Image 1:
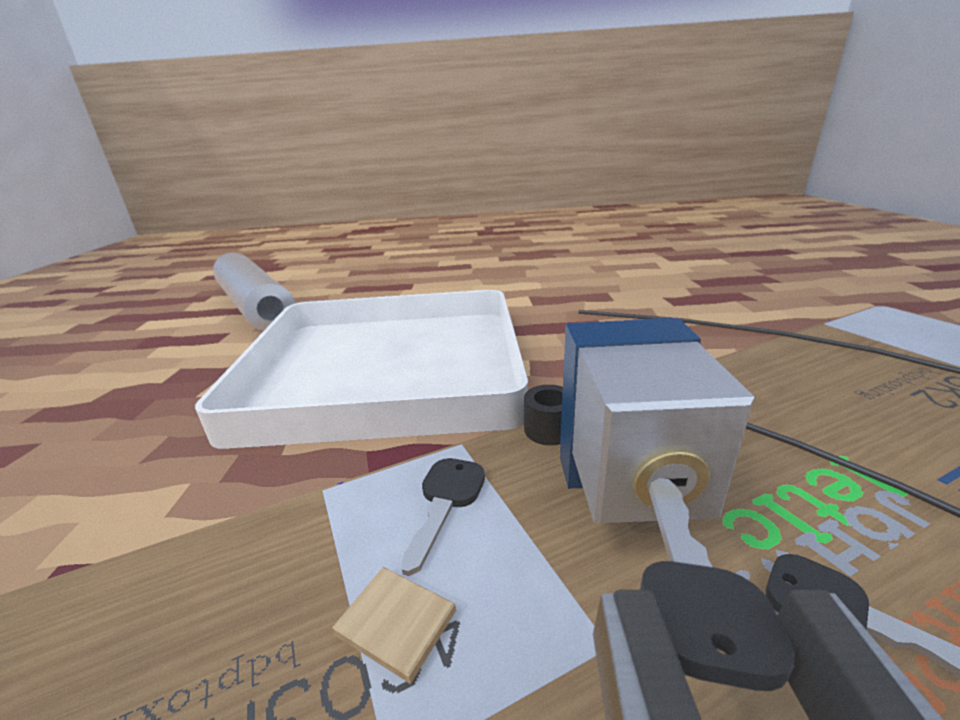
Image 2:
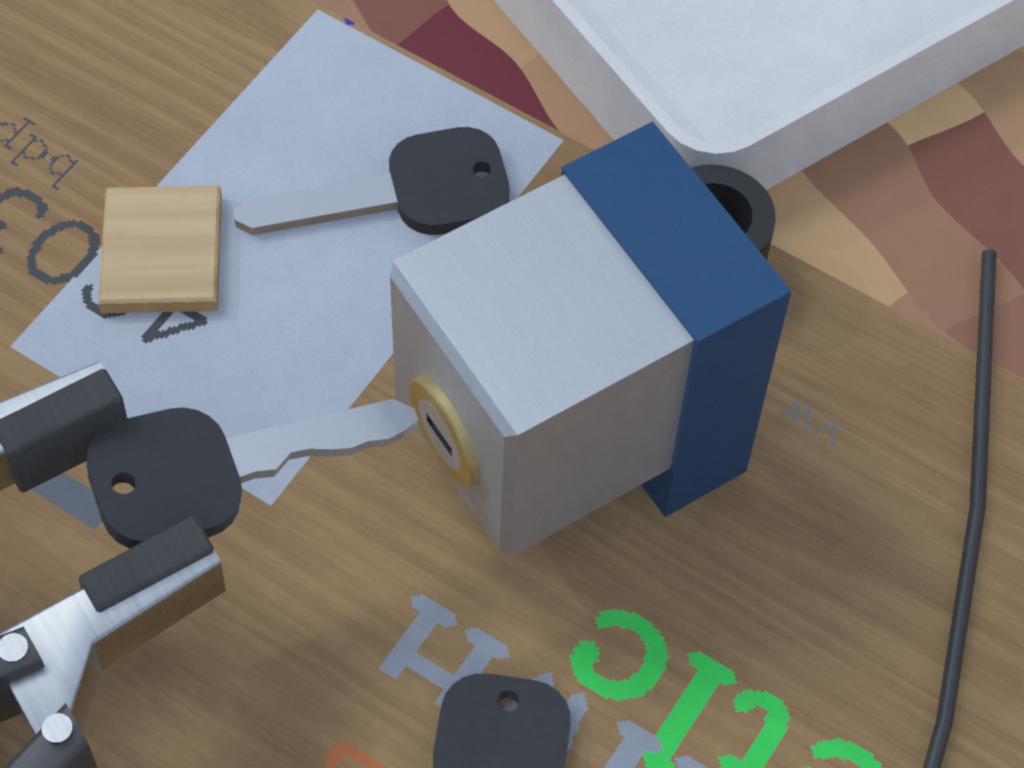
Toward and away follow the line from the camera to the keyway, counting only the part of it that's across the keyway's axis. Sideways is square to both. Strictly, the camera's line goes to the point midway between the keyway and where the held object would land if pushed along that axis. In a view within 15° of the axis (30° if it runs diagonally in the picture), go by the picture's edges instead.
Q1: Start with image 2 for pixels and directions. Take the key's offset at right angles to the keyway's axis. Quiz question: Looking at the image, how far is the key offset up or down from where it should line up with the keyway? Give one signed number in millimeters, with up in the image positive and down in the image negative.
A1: +4.6 mm
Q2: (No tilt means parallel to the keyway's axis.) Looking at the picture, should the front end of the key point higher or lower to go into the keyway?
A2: higher
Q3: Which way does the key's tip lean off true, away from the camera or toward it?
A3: Away
